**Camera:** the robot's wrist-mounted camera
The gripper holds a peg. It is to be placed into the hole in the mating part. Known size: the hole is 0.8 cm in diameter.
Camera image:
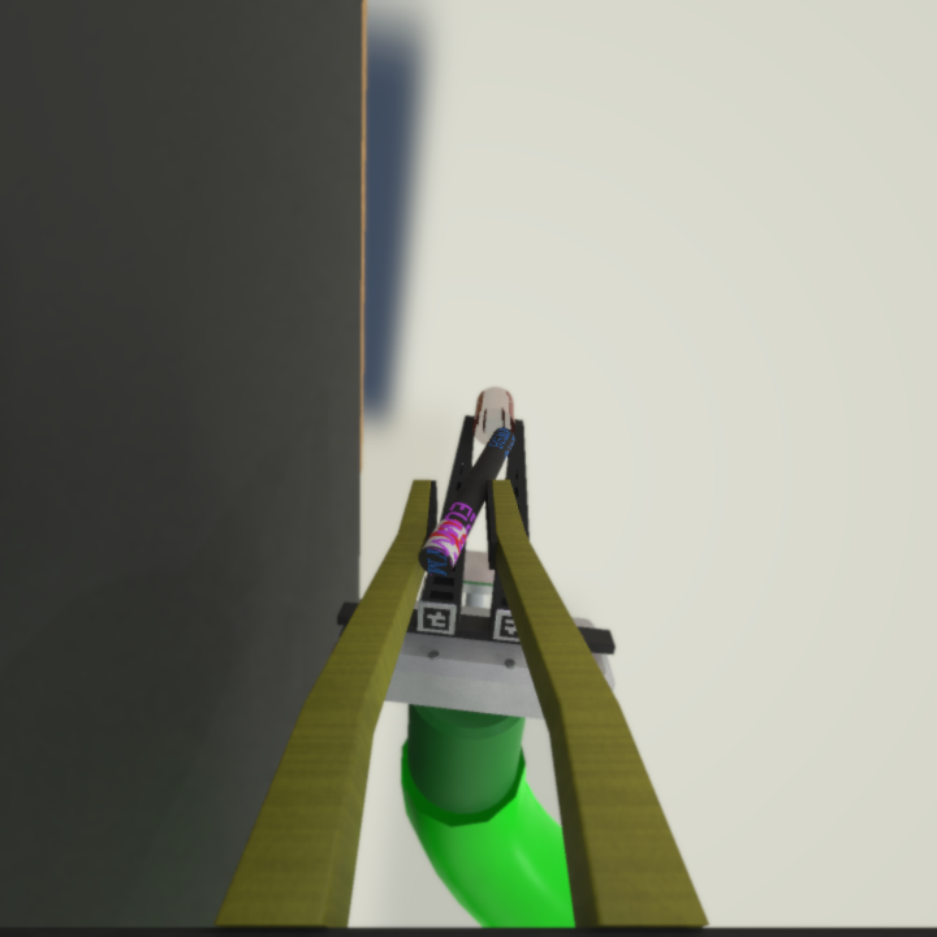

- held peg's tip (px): [503, 437]
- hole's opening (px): [493, 428]
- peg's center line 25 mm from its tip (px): [484, 472]
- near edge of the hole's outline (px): [493, 417]
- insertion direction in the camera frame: [0.09, -0.49, 0.87]
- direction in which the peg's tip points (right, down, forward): [0.31, -0.47, 0.83]
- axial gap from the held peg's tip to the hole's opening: 5 mm
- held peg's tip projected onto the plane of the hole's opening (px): [503, 431]

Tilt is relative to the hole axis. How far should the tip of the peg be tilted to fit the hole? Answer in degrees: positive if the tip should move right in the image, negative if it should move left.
-13°

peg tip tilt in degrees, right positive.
13

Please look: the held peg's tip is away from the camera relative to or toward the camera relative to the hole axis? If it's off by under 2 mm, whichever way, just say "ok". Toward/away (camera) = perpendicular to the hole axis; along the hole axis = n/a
ok

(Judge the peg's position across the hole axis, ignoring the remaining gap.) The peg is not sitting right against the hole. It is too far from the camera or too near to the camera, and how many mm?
Too far from the camera, by 1 mm.
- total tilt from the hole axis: 13°
